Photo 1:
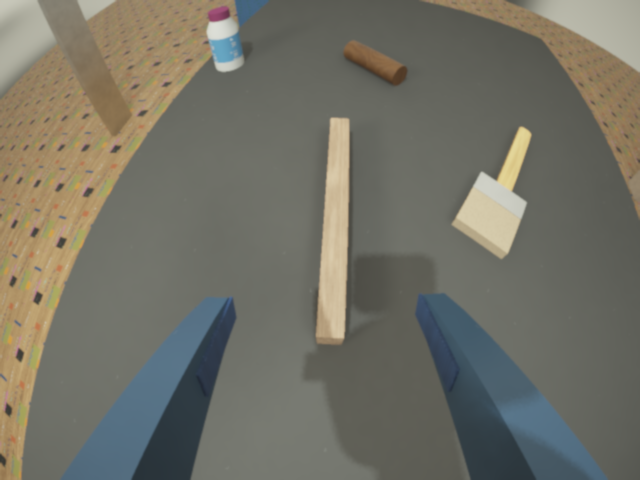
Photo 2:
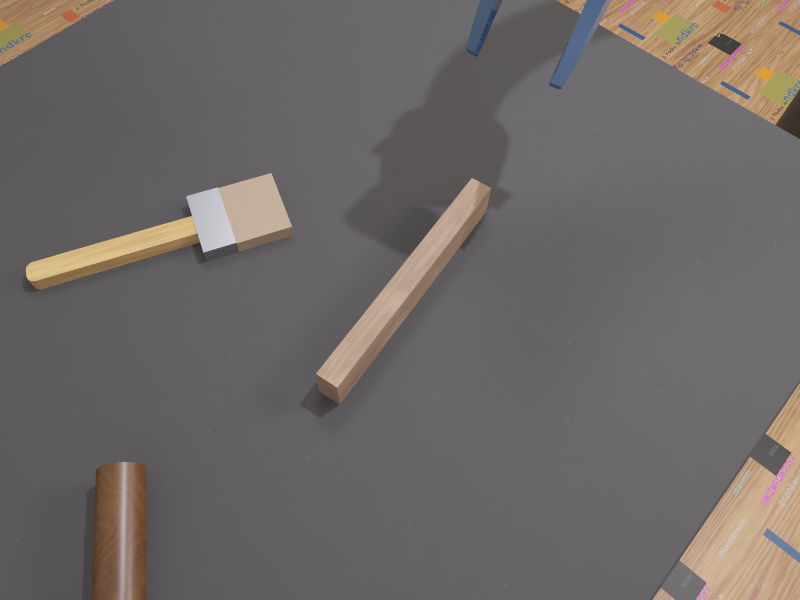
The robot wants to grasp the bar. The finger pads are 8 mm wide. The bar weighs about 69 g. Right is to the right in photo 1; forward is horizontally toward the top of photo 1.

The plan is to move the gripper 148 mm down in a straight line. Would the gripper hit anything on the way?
Yes
